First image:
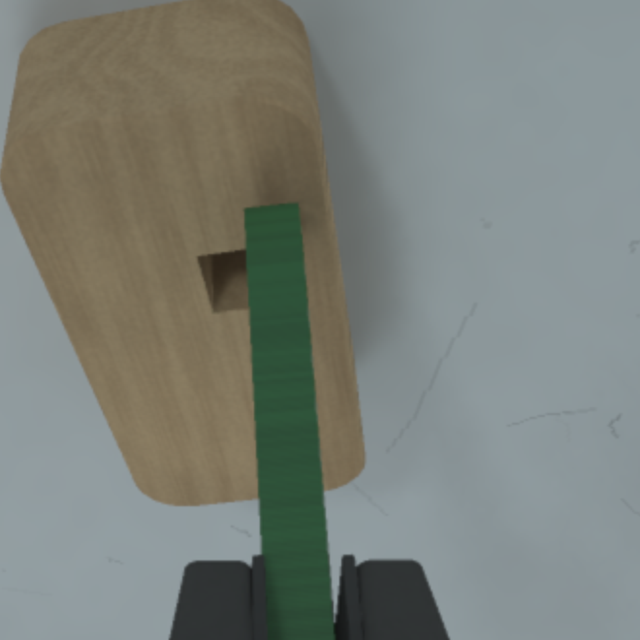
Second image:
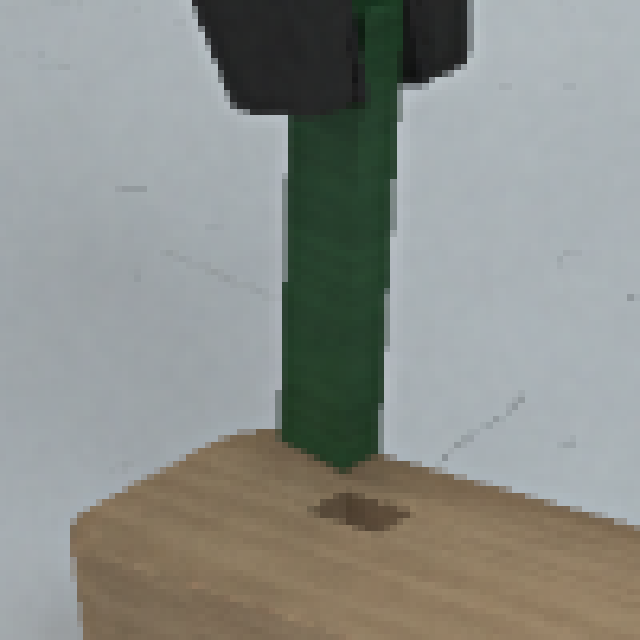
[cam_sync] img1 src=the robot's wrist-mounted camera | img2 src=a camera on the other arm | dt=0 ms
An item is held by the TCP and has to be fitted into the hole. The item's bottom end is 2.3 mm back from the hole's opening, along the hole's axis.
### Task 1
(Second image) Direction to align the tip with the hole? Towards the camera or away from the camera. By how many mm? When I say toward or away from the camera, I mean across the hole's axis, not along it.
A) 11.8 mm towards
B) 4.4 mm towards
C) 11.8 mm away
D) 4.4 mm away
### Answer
A

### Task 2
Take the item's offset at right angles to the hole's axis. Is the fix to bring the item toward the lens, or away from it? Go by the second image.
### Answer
Toward the lens, 11.8 mm.

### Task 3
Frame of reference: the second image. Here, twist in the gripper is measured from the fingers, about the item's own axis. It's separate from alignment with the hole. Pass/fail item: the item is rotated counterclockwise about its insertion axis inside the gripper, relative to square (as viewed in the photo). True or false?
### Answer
True

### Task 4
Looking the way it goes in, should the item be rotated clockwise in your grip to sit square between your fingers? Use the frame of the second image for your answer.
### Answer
Yes

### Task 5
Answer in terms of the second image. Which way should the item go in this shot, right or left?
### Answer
It should go right.

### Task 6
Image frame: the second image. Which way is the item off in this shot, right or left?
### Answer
It's off to the left.

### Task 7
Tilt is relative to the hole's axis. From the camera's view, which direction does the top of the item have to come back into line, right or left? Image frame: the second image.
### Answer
Left

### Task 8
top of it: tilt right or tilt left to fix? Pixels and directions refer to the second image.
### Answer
left

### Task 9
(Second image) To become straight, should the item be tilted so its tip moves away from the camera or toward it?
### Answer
It should be tilted so its tip moves toward the camera.

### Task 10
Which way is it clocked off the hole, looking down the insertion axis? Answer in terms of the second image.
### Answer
Clockwise
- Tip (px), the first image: [274, 229]
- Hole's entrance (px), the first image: [230, 282]
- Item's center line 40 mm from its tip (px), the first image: [297, 560]
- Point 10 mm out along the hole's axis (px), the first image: [232, 344]
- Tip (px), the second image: [328, 449]
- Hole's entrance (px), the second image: [360, 511]
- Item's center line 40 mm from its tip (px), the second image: [343, 120]
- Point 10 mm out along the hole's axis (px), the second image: [354, 428]
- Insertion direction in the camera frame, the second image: [0.04, 0.87, 0.48]
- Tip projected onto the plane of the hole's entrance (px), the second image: [330, 468]
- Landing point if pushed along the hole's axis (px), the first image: [273, 215]
